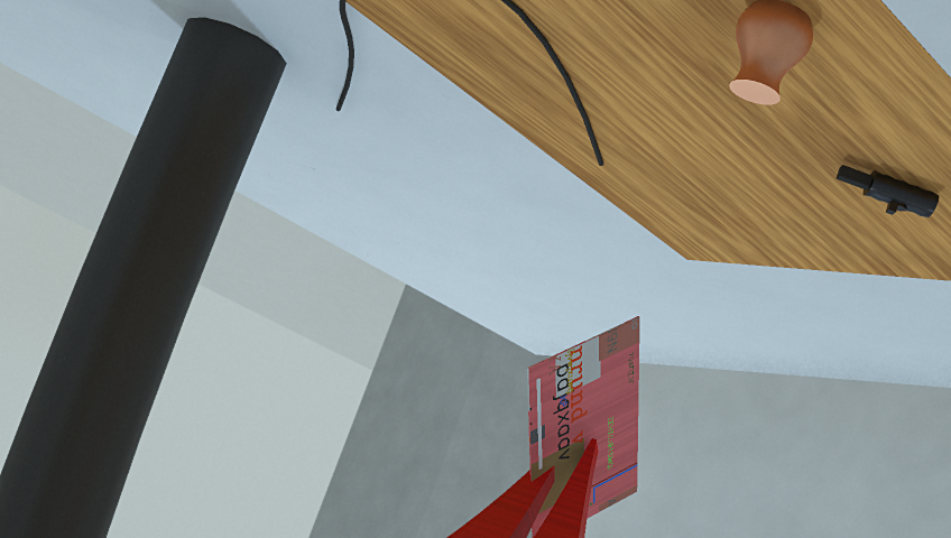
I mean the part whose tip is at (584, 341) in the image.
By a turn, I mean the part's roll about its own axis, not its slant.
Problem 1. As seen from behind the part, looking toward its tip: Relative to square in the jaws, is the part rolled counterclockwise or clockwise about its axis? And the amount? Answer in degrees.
25.3 degrees counterclockwise

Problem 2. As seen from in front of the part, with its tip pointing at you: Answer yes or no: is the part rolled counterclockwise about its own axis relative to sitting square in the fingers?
No
